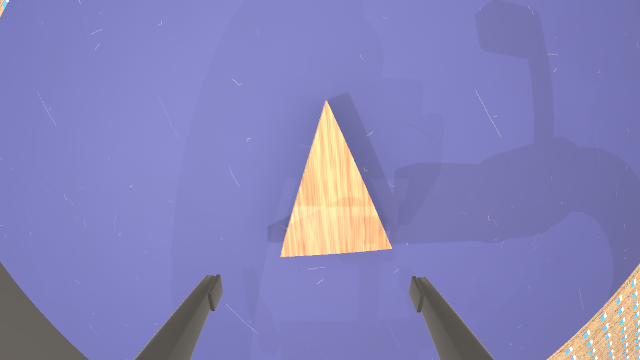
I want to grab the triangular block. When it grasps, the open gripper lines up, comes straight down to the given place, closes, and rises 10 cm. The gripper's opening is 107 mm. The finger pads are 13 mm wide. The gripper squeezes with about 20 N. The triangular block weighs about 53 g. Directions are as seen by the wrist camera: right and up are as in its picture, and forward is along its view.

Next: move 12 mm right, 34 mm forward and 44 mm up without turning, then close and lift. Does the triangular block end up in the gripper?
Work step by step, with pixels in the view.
Open fingertips: (252, 202) and (415, 203)
Their height above the table: 11 mm
Way in: clear.
The fingers overlap it by 16 mm from their tips.
Width at the pads: 53 mm
Once gripped, the pads press on it about 20° from head-on.
Weight: about 53 g
Center of mass: (332, 200), 3 mm horizontally from the middle of where it's gripped
The pads can hold that.
Answer: Yes

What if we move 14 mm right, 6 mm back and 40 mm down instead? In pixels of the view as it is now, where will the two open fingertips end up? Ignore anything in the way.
(247, 350) and (429, 347)

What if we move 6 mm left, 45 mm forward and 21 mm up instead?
(231, 234) and (385, 236)
